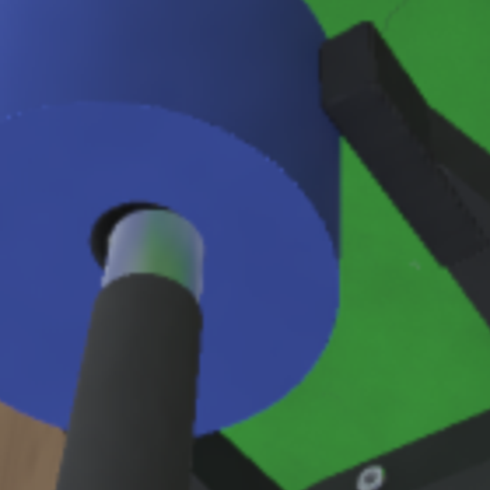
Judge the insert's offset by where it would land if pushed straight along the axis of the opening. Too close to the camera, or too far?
Too close.
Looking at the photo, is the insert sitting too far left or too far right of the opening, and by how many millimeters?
Too far right, 1.3 mm
